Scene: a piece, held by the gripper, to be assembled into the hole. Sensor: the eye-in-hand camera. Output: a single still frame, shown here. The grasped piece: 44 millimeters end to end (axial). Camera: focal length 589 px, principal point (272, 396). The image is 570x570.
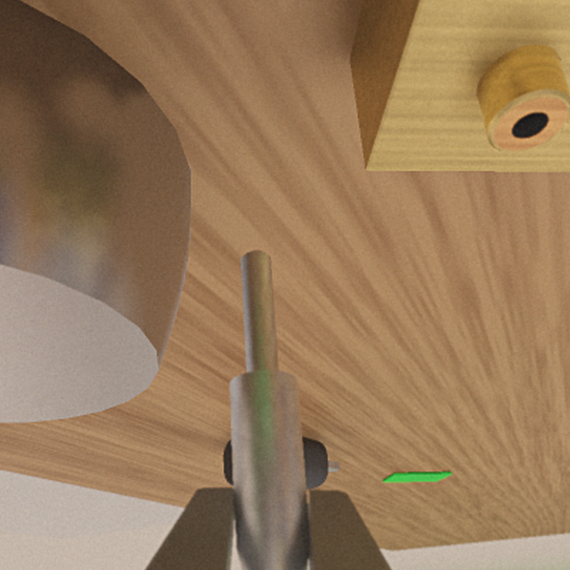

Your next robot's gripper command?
Shift the piece 36 mm right and 2 mm to the near side. Then slide it straight in.
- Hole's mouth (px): (530, 125)
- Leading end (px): (255, 256)
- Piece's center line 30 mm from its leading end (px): (269, 480)
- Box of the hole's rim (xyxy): [511, 111, 548, 138]
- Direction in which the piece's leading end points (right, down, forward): [-0.06, -0.94, 0.34]
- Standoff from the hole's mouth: 9 mm
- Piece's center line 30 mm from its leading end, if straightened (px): (269, 480)
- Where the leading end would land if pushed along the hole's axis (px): (252, 202)
